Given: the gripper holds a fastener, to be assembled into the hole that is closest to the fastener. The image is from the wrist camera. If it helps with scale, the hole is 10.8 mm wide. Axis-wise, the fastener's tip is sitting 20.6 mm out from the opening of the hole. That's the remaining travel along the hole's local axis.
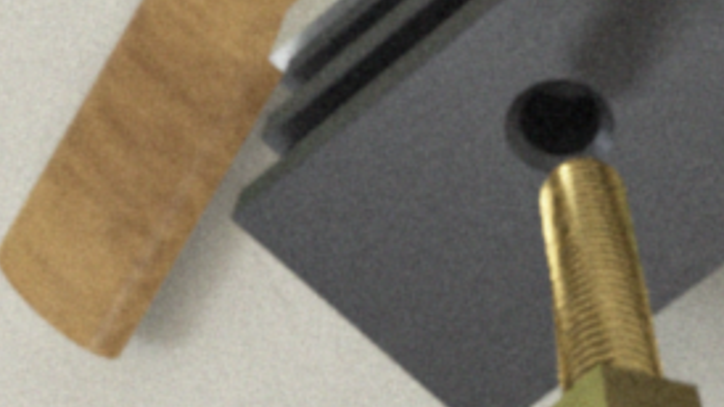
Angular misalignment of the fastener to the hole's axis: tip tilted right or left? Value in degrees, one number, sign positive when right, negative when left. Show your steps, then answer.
Tip at (583, 194)
30 mm back along its center line: (603, 325)
If it were straight, that would be at (576, 360)
The difference has a component of 25.5 px right
At about 9.91 px/mm, that's 25.5 / 9.91 = 2.6 mm
Its tail end leans asin(2.6 / 30) = 5° that way, so its tip points left
=> -5
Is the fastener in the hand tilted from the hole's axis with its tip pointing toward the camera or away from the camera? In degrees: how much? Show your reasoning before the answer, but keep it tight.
If it were straight, the fastener would be seen about 33° from end-on
It's seen about 26° from end-on
Its tail end leans 33 - 26 = 7° toward the camera, so its tip points away from the camera
=> Away, 7°
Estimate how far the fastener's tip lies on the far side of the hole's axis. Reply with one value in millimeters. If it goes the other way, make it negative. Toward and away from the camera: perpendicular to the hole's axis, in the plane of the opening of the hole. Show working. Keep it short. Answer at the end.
Tip at (583, 194), hole at (559, 127)
Gap along the axis ≈ 20.6 mm
Pushed straight in, it lands at (588, 104)
Its miss has a component of 25.0 px toward the camera
Scale that way ≈ 6.82 px/mm
Offset = 25.0 / 6.82 = 3.7 mm
=> -3.7
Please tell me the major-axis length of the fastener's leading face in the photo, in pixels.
82 px
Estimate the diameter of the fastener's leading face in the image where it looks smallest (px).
75 px
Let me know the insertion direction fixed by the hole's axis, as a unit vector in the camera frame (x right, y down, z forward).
[0.01, -0.36, 0.93]
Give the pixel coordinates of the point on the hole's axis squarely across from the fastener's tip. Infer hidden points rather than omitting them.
(552, 219)
